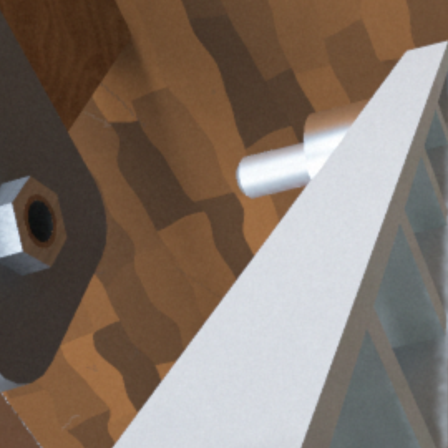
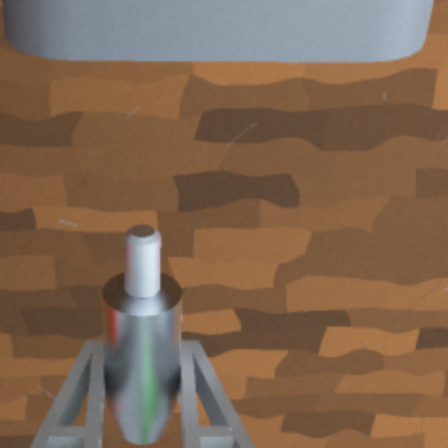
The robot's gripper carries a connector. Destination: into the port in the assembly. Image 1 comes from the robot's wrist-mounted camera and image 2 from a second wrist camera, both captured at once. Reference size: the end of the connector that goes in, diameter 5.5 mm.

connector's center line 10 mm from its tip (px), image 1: (315, 161)

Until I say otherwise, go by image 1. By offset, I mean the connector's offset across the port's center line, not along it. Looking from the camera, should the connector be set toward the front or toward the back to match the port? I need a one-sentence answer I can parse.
It should be set toward the back.

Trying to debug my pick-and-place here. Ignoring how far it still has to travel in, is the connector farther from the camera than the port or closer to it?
Closer
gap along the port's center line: 29.3 mm
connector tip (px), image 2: (142, 230)
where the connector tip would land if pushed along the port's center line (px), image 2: (144, 50)
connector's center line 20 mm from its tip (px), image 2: (142, 338)
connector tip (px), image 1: (243, 179)
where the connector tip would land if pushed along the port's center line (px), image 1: (24, 243)
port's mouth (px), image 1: (40, 221)

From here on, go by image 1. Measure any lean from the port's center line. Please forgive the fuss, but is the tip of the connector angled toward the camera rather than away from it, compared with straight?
No

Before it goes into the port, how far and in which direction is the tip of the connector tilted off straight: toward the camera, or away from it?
6° away from the camera
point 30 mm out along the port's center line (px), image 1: (254, 158)
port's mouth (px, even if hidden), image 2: (141, 34)
